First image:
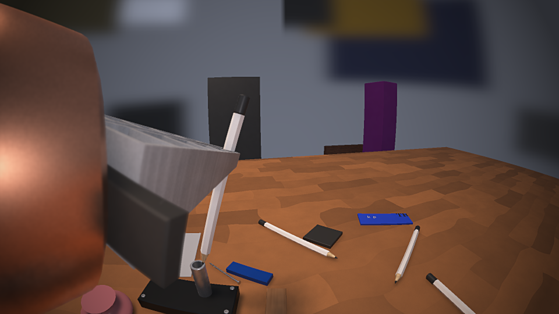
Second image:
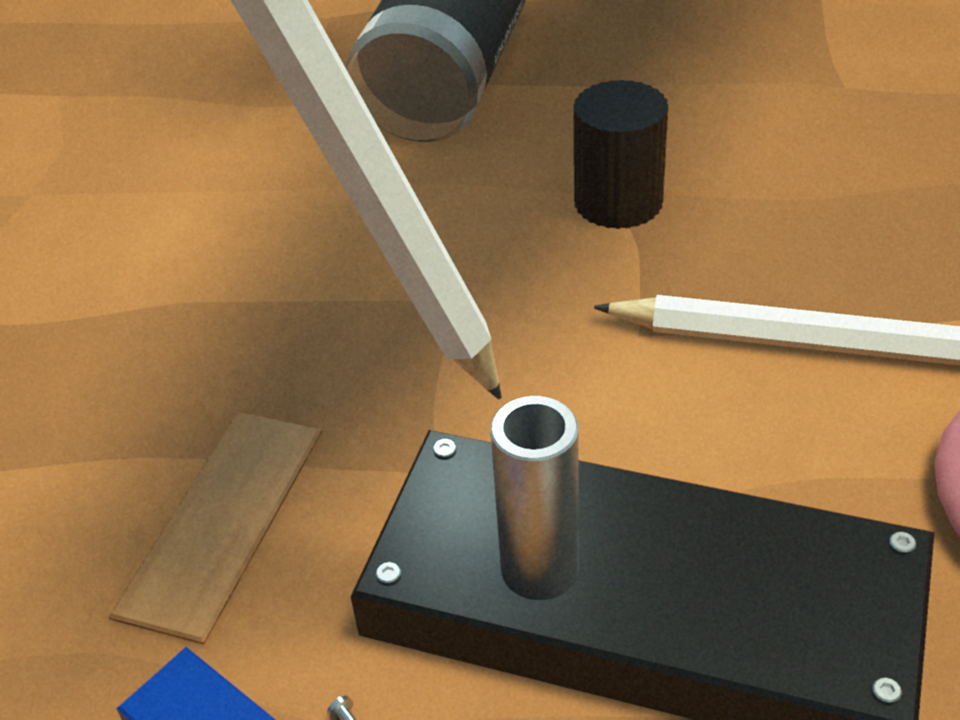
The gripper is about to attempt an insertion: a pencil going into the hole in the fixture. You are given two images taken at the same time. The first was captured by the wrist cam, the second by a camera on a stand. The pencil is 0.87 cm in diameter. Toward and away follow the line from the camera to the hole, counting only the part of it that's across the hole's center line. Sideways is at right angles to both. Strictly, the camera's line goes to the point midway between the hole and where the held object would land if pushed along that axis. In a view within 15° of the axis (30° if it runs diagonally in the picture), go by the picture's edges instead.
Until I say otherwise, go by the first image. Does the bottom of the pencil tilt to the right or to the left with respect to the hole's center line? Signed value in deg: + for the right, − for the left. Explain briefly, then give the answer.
Bottom at (202,264)
50 mm back along its center line: (212,215)
If it were straight, that would be at (192,214)
The difference has a component of 20.0 px to the right
At about 1.26 px/mm, that's 20.0 / 1.26 = 15.9 mm
Its top leans asin(15.9 / 50) = 19° that way, so its bottom points to the left
Answer: -19

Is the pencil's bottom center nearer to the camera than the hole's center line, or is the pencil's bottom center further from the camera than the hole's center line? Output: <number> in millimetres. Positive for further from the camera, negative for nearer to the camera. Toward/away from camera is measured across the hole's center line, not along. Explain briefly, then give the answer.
The first image: bottom at (202,264), hole at (197,264)
The second image: bottom at (499,397), hole at (534,426)
Let g be the gap along the axis, d the offset away from the first image's camera, and s the offset to the right in the first image
s ≈ 4.8 mm
In the first image it looks -0.9 mm out along the axis: 0.78 g + 0.63 d - 0.01 s = -0.9
In the second image it looks 4.8 mm out along the axis: 0.68 g - 0.72 d - 0.11 s = 4.8
Solving: g = 2.8 mm, d = -4.8 mm
Answer: -4.8

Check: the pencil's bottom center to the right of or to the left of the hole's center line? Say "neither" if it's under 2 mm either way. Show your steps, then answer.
Bottom at (202,264), hole at (197,264)
Gap along the axis ≈ 2.8 mm
Pushed straight in, it lands at (203,266)
Its miss has a component of 5.2 px to the right
Scale that way ≈ 1.1 px/mm
Offset = 5.2 / 1.1 = 4.7 mm
Answer: Right
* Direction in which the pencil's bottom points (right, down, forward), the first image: [-0.28, 0.96, 0.08]
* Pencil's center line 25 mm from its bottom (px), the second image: (438,292)
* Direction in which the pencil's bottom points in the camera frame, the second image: [0.37, 0.65, 0.67]
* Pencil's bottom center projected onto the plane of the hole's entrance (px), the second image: (500,409)

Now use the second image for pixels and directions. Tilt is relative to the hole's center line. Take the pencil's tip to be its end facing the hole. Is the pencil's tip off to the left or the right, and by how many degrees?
The right, 19°

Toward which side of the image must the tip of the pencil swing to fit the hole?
Left
